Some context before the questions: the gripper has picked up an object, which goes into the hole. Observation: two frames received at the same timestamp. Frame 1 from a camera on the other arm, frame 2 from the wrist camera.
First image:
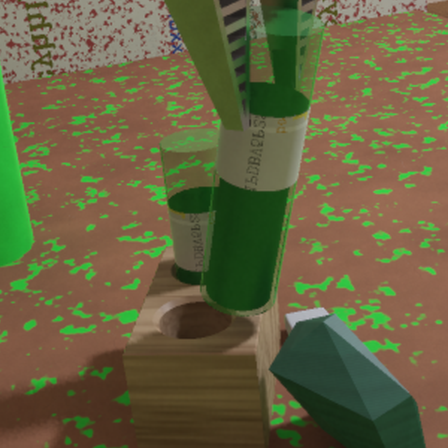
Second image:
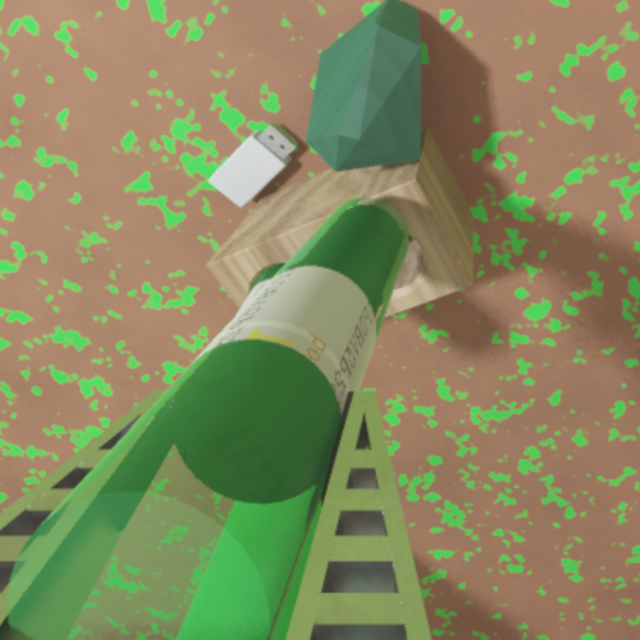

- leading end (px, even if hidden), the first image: (237, 294)
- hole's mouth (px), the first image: (194, 315)
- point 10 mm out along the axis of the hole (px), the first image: (191, 292)
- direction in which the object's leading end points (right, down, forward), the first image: [-0.08, 0.85, 0.52]
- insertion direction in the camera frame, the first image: [0.12, 0.91, 0.40]
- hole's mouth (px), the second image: (383, 262)
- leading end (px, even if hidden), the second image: (367, 237)
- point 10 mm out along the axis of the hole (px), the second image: (378, 281)
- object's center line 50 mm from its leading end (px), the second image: (313, 326)
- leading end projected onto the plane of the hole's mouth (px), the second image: (374, 217)
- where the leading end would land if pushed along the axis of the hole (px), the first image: (240, 323)

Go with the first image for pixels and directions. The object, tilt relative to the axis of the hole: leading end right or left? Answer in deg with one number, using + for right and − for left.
-11.5

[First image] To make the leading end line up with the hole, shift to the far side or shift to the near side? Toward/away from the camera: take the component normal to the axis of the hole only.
far side

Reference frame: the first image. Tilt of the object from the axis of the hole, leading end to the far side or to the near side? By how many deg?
far side, 7.8°

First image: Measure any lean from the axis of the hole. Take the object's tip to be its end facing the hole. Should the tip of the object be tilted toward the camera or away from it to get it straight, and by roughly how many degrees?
Toward the camera, 7.8°

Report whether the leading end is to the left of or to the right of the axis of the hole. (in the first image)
right

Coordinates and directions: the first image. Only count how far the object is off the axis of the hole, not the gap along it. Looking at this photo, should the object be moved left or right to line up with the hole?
It should be moved left.

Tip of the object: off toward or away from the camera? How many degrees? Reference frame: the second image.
Away, 13.1°

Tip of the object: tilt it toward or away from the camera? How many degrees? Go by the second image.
Toward, 13.1°
